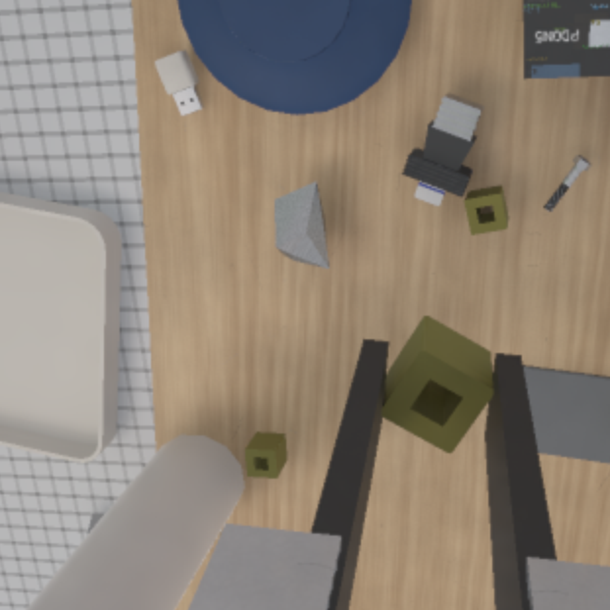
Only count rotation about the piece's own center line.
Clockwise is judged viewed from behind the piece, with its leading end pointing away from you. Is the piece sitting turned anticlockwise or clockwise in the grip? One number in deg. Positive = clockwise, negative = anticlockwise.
25
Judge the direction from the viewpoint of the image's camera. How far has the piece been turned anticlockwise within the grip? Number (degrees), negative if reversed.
-25
